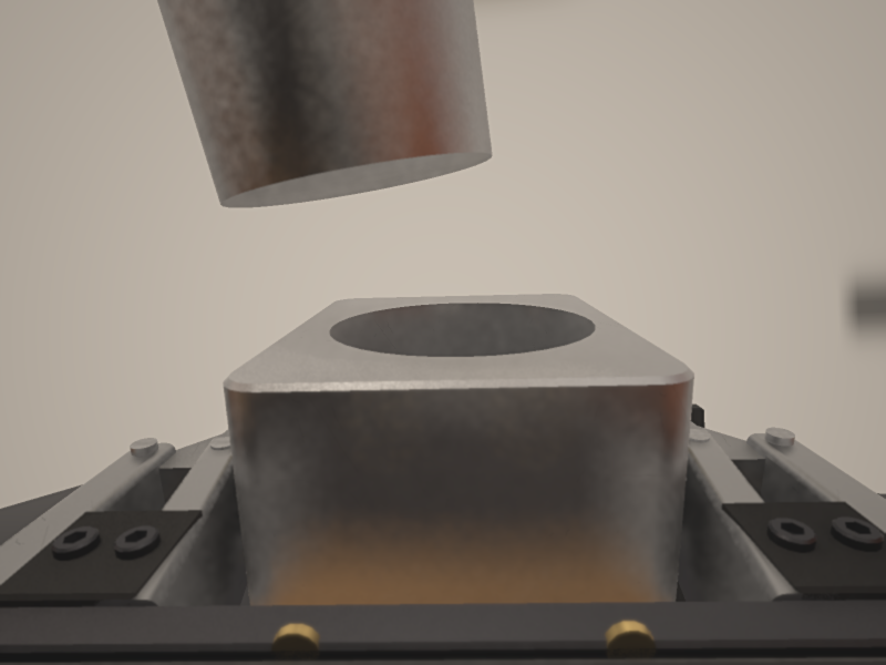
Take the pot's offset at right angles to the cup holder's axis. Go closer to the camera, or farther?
Farther.
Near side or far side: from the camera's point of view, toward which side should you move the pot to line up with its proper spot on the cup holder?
Far side
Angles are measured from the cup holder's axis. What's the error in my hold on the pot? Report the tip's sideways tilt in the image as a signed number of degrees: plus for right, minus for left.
9°
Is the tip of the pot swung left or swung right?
It's swung right.
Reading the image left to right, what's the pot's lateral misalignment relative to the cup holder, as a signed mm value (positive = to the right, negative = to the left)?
-20.4 mm
